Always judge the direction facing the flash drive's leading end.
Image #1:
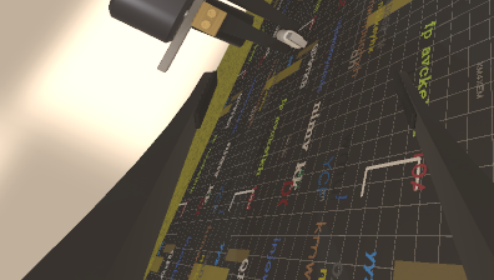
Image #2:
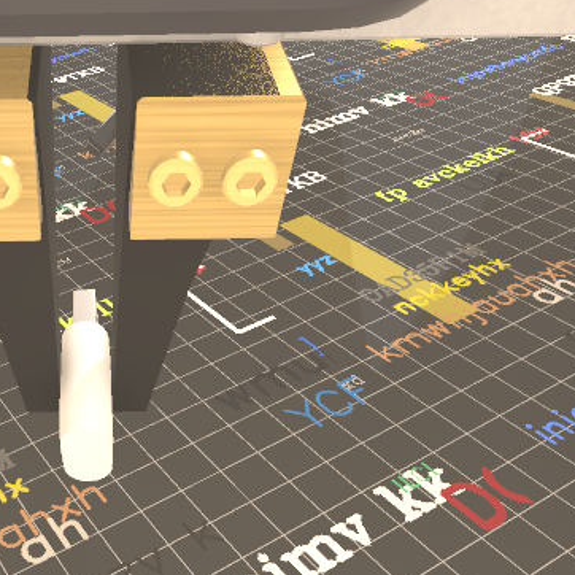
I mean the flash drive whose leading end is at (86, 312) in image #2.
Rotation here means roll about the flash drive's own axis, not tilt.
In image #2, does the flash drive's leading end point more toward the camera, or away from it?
Away
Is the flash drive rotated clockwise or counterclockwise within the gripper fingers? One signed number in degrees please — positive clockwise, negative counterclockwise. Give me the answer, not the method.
+4.9
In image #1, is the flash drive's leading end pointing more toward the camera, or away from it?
Toward
